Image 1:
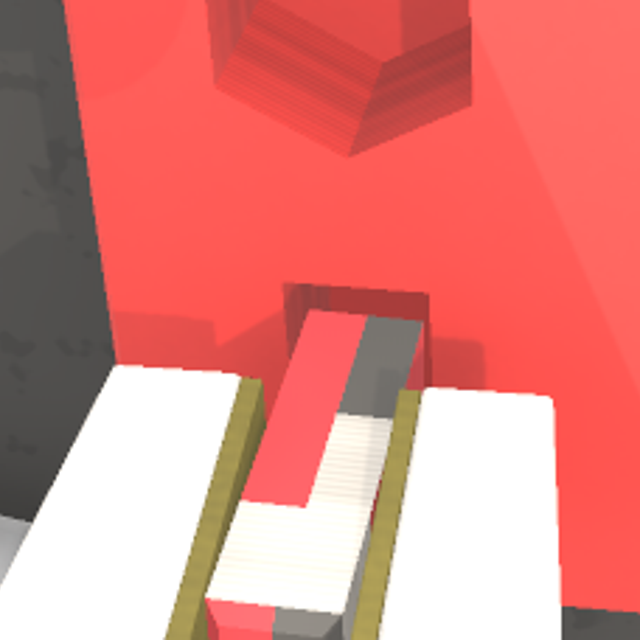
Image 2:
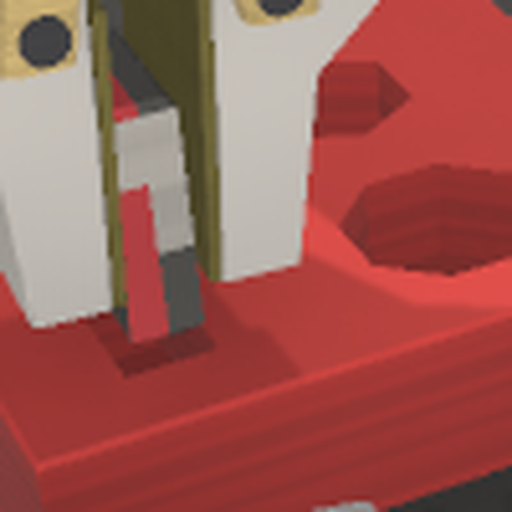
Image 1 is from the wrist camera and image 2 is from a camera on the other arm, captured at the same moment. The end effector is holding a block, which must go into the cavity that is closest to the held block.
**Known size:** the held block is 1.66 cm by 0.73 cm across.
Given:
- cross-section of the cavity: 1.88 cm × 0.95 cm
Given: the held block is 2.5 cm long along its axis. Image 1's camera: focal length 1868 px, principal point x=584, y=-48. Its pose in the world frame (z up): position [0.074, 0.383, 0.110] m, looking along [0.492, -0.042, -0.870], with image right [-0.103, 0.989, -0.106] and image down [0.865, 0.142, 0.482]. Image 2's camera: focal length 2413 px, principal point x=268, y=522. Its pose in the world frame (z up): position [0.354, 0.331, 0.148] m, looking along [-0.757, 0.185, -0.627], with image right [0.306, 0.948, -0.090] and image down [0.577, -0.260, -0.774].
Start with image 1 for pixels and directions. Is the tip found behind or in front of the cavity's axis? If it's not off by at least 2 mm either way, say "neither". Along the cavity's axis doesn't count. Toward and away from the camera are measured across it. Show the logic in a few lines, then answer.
Image 1: tip at x=370, y=405, cavity at x=362, y=399
Image 2: tip at x=141, y=298, cavity at x=137, y=314
Let g be the gap along the axis, d the offset away from image 1's camera, and s the offset to the right in image 1
s ≈ 0.6 mm
In image 1 it looks 0.2 mm out along the axis: 0.7 g + 0.72 d = 0.2
In image 2 it looks 1.5 mm out along the axis: 0.83 g - 0.55 d + 0.01 s = 1.5
Solving: g = 1.2 mm, d = -0.9 mm
=> neither
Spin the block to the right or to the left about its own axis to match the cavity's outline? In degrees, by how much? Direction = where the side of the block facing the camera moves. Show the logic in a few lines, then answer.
Across its tip, its midline runs from x=329, y=400 to x=412, y=409
Matched to the cavity, that would run from x=329, y=401 to x=412, y=408
So it's rolled about 2° to the right
=> 2° left
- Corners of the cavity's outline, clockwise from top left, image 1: x=281, y=281, x=428, y=293, x=437, y=509, x=300, y=498
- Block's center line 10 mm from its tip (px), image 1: x=337, y=519
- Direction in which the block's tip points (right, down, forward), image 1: [0.11, -0.48, 0.87]
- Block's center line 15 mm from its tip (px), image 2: x=121, y=163
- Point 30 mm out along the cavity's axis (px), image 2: x=95, y=35
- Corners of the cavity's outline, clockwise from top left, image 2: x=58, y=282, x=147, y=254, x=219, y=348, x=125, y=378
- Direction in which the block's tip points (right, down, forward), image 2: [0.09, 0.77, 0.63]
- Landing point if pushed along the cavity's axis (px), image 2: x=142, y=308
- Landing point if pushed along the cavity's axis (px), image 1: x=374, y=392
